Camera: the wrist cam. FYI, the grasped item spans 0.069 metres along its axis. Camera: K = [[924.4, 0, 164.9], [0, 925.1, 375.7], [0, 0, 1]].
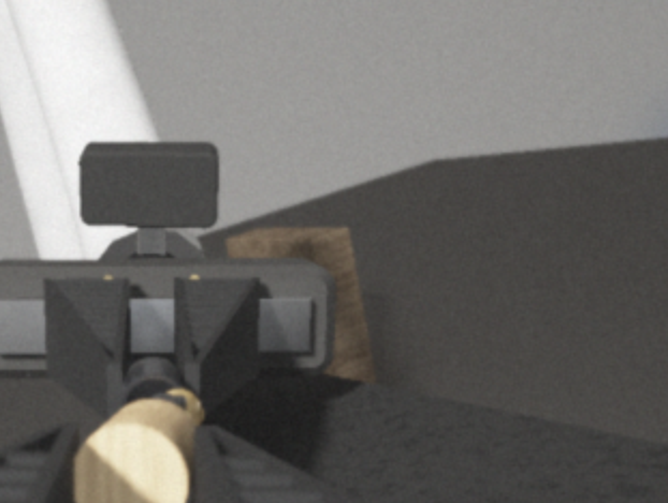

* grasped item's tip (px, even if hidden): (178, 413)
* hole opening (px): (153, 406)
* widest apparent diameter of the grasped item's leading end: 47 px
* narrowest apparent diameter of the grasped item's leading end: 45 px
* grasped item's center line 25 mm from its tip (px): (164, 433)
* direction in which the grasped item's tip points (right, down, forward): [0.14, -0.13, 0.98]
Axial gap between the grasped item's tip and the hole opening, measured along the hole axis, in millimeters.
Can't tell exactly from nearly end-on: about 0 to 17 mm. A side view would help.
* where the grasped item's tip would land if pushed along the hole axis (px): (177, 404)
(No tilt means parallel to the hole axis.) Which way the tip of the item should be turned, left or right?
It should be turned to the left.
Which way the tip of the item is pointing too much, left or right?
It points too much to the right.
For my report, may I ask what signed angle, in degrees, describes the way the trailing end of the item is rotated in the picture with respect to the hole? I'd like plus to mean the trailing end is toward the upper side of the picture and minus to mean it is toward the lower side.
+4°
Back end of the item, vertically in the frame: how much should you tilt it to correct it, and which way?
4°, down
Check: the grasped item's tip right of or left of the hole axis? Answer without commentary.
right
